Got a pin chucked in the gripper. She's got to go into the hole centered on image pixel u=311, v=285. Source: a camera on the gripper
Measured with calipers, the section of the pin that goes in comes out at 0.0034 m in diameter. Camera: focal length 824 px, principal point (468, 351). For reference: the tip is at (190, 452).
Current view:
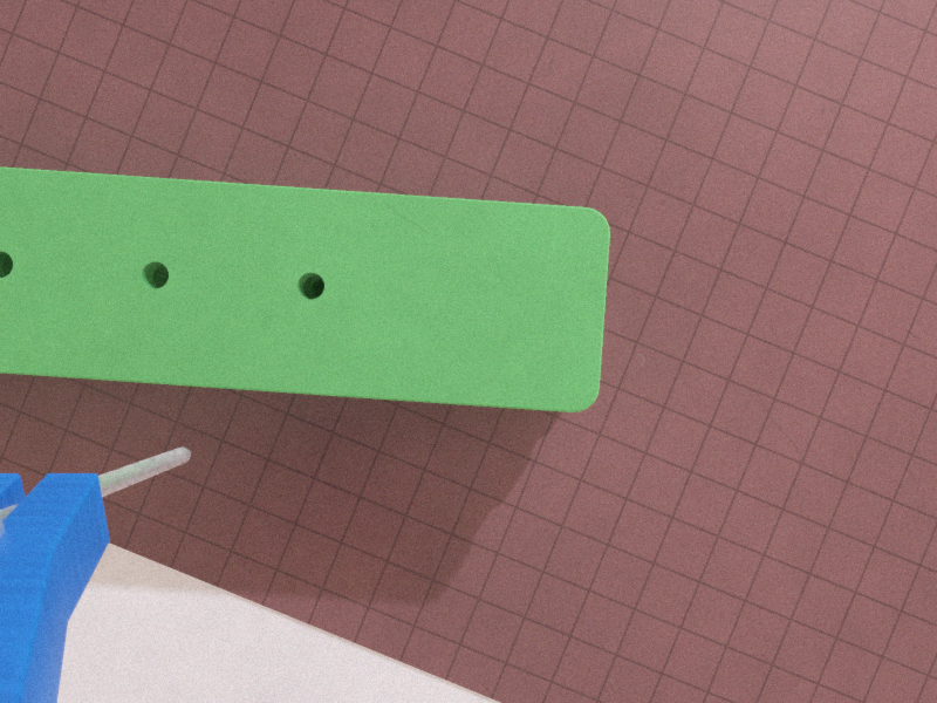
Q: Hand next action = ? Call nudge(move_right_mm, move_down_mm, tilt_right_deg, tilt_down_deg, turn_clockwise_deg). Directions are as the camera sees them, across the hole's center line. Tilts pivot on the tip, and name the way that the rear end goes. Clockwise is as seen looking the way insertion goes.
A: nudge(24.4, -35.1, 0, 0, 0)
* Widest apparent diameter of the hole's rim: 27 px
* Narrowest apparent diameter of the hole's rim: 27 px
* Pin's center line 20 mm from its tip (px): (153, 466)
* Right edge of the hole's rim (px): (324, 285)
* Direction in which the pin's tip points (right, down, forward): [0.00, -0.01, 1.00]
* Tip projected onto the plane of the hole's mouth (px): (197, 449)
